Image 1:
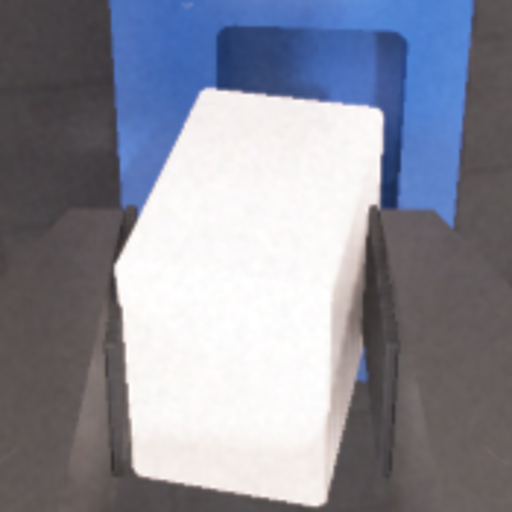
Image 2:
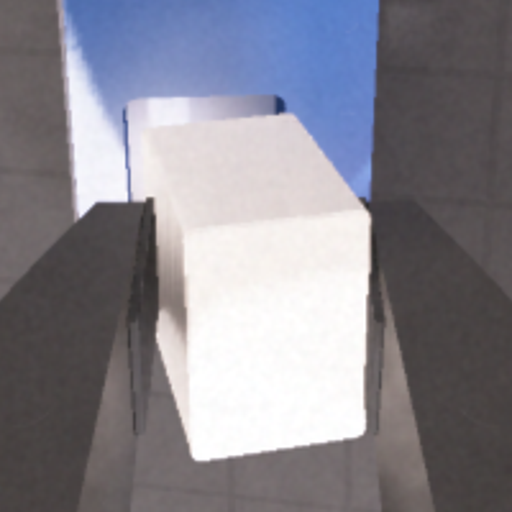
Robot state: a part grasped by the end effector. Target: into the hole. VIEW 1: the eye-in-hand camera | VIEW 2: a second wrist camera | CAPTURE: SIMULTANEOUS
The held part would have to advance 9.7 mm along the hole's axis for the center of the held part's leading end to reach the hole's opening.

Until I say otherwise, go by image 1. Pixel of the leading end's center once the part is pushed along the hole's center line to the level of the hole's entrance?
[295, 156]
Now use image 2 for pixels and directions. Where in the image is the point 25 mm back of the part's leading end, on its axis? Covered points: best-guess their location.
[271, 321]
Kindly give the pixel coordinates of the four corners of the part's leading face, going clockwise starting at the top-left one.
[140, 126], [296, 111], [296, 307], [151, 326]
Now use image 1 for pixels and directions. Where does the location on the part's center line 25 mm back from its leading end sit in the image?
[234, 362]
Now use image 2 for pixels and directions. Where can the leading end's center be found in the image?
[222, 221]
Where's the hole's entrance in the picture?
[206, 196]
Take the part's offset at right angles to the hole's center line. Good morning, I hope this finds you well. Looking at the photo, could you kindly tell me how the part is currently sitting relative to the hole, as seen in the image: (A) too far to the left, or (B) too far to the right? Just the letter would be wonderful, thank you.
B
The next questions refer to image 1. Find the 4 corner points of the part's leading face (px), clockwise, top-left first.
[200, 86], [383, 107], [373, 311], [208, 287]
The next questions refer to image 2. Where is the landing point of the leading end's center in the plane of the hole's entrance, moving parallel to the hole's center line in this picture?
[218, 184]
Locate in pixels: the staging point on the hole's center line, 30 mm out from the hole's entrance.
[219, 327]
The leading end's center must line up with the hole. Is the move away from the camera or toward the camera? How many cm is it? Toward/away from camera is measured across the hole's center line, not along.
Away, 0.16 cm
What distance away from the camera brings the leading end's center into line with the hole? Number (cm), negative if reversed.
0.16
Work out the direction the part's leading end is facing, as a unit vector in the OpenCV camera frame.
[-0.23, -0.37, 0.90]
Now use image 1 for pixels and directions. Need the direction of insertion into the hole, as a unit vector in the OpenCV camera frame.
[0.08, -0.51, 0.85]
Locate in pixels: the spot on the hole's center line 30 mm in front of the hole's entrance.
[293, 305]
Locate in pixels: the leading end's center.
[290, 203]
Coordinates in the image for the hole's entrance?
[309, 143]
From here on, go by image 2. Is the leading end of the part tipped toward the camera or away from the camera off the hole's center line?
Away
